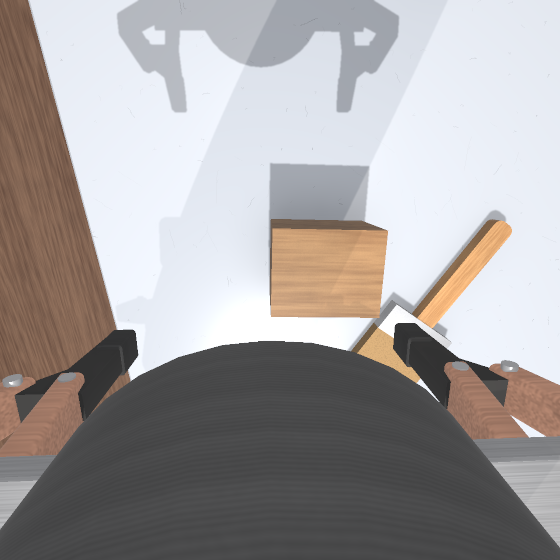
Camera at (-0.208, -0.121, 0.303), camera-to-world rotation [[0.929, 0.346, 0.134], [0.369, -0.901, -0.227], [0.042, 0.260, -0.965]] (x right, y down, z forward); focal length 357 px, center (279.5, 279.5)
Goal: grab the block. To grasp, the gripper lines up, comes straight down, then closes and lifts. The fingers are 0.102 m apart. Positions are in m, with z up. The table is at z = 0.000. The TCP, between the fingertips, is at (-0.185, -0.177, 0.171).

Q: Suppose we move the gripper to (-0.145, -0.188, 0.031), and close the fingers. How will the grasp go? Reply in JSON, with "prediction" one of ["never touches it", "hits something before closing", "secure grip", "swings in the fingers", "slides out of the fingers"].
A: {"prediction": "secure grip"}

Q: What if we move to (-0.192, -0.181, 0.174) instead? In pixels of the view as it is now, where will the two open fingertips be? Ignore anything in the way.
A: (113, 351) and (375, 344)

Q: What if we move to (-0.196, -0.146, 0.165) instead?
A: (137, 259) and (398, 255)

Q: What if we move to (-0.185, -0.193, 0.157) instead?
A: (137, 362) and (366, 355)

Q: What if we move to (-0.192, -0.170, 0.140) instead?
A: (150, 297) and (364, 292)
